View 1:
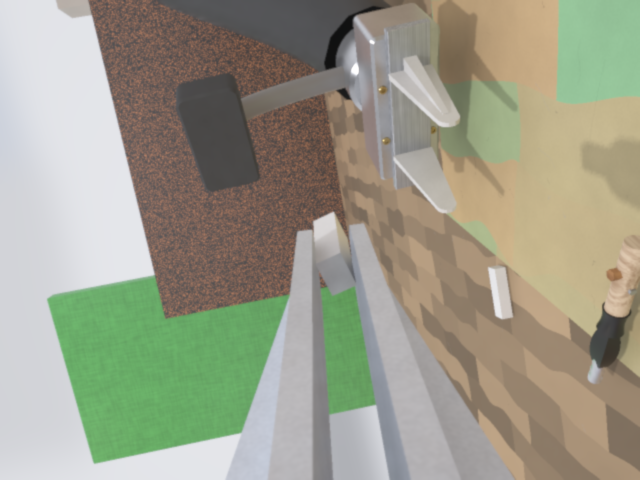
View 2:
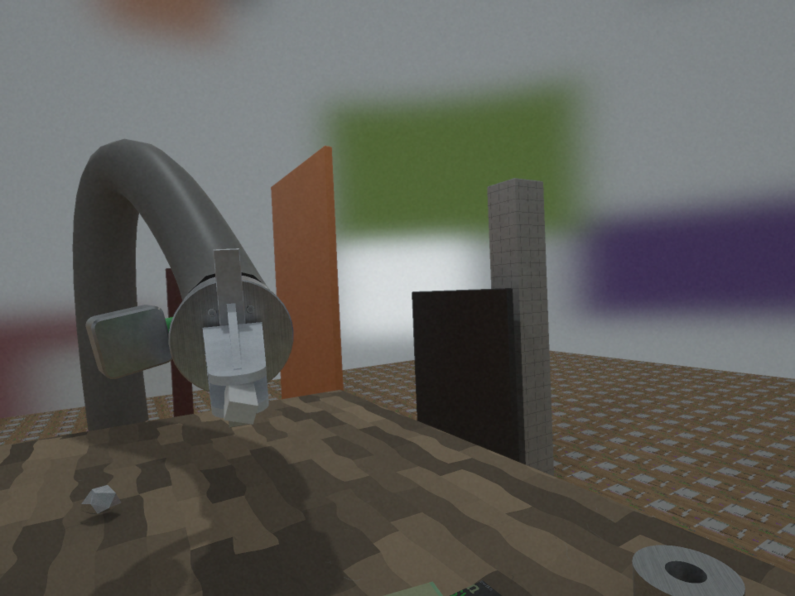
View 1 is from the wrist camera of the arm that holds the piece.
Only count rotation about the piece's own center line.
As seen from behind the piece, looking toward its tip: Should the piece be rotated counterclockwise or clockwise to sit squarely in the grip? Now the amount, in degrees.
19° clockwise
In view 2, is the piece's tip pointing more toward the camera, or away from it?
toward
